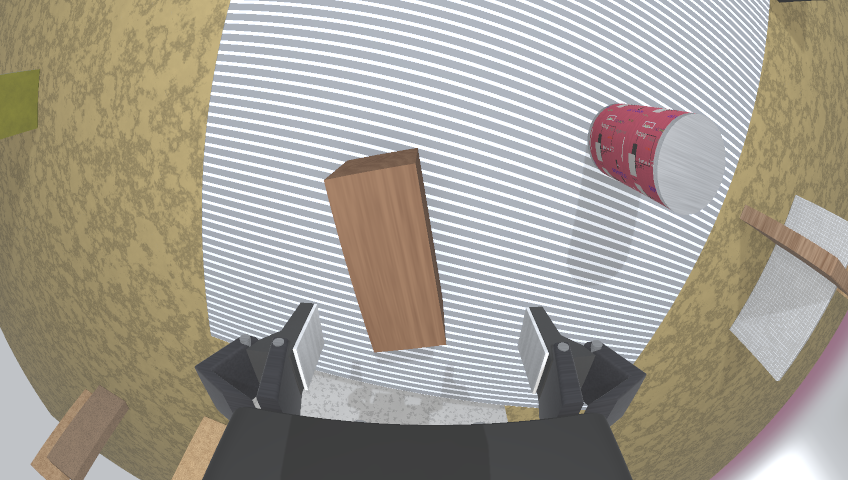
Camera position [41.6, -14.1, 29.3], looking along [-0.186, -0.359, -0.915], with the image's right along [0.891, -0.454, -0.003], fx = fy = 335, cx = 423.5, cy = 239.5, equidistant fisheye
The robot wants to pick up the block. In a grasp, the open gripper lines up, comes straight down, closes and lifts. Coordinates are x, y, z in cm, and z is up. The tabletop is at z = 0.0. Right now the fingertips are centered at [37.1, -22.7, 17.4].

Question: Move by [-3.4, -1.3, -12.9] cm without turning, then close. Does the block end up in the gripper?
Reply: Yes

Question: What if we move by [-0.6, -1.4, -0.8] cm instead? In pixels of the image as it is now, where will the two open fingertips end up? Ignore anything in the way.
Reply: [331, 338] and [514, 341]

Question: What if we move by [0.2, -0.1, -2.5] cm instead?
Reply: [336, 295] and [513, 298]

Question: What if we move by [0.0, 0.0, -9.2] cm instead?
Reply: [356, 243] and [489, 245]

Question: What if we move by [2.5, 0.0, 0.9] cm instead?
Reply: [362, 318] and [577, 317]
